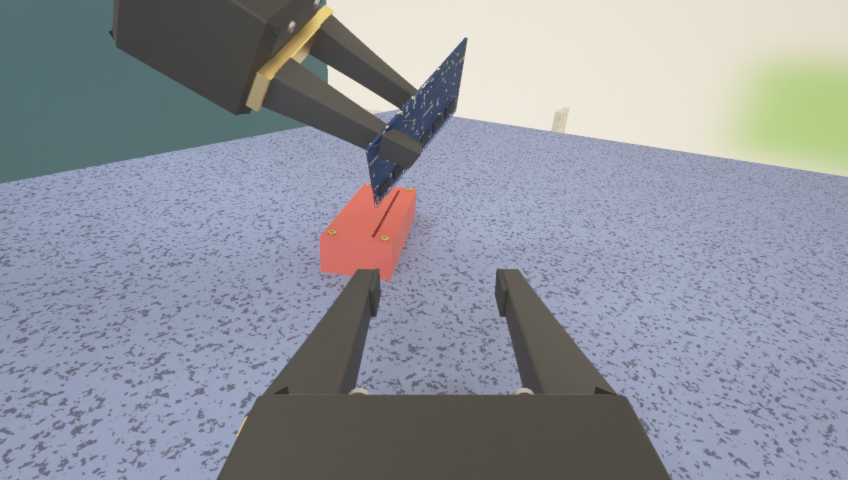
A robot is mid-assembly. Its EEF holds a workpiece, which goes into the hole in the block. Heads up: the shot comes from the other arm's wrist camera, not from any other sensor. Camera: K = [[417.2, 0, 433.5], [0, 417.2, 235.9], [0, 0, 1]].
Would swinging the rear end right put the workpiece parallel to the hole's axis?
Yes
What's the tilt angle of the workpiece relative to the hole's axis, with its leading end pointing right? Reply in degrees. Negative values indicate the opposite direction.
2
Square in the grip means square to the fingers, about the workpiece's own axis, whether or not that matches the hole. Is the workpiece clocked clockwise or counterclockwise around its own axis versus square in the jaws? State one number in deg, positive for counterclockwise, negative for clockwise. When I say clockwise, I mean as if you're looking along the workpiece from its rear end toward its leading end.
-24
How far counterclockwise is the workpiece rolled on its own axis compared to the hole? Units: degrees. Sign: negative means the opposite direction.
-25
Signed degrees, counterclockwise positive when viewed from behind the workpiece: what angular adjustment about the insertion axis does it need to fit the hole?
+25
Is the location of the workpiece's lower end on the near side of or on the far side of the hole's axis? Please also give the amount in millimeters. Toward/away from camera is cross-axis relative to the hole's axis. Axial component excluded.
3 mm to the near side
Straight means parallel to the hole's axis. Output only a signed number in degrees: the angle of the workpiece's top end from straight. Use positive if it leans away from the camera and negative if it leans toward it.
-43
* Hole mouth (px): [387, 210]
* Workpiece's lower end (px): [417, 156]
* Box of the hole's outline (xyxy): [372, 190, 400, 236]
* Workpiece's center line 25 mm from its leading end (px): [418, 132]
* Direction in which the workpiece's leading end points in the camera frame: [-0.06, 0.38, 0.92]
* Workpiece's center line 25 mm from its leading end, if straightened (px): [420, 116]
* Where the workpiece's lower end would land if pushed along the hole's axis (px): [413, 213]
